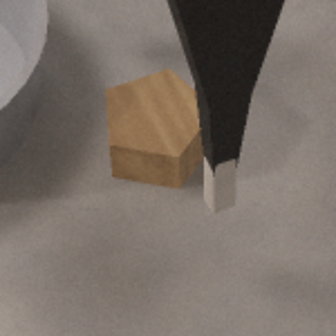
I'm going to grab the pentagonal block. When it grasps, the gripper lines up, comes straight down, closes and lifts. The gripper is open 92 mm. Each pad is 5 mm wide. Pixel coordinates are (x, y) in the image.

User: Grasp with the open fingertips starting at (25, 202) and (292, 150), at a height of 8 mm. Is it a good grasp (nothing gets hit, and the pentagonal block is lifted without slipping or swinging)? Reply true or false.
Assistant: false
